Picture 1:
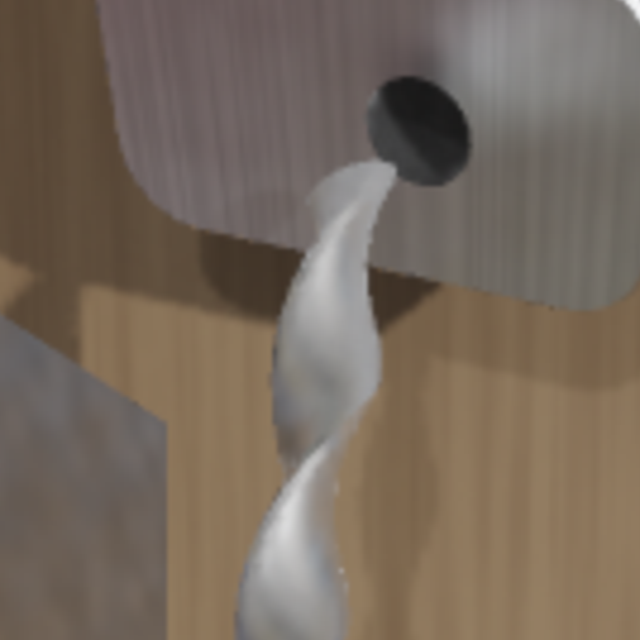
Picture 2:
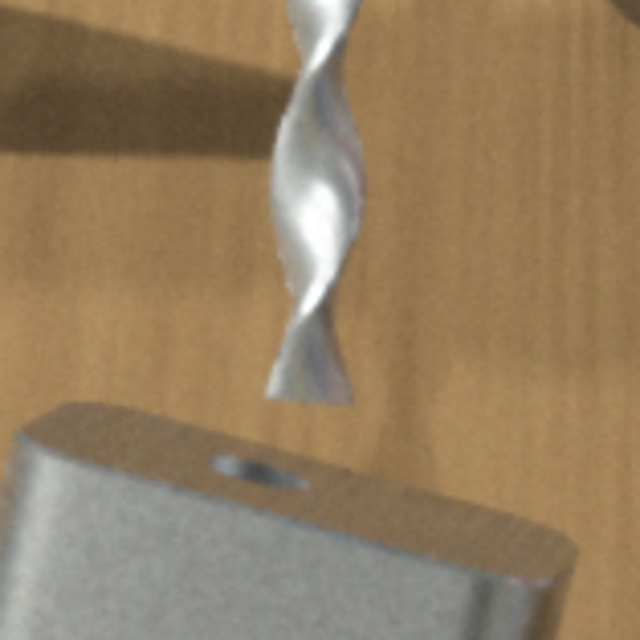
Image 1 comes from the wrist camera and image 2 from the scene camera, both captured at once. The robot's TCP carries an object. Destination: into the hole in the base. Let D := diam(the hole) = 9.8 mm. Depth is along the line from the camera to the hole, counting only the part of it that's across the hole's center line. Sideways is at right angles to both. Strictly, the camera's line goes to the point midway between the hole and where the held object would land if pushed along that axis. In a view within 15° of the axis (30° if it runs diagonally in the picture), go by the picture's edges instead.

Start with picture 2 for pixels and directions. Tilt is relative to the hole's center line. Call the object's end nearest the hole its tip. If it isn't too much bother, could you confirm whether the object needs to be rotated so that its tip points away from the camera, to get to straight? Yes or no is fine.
Yes
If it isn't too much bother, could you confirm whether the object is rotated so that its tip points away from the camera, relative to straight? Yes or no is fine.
No
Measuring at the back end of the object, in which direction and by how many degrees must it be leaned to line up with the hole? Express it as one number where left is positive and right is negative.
-11.6°
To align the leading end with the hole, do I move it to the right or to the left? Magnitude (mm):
3.1 mm left
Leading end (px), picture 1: (352, 186)
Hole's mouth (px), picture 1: (418, 133)
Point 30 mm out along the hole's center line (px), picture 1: (278, 346)
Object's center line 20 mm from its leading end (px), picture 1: (324, 390)
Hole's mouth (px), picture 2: (258, 473)
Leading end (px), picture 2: (310, 400)
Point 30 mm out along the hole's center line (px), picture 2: (334, 161)
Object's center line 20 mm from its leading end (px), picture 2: (318, 188)
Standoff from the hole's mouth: 7.8 mm
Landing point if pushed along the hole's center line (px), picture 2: (290, 480)
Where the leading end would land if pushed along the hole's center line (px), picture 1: (386, 135)
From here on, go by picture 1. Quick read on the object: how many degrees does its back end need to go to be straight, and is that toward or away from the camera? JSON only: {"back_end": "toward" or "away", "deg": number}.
{"back_end": "toward", "deg": 6.2}
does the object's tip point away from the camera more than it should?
no
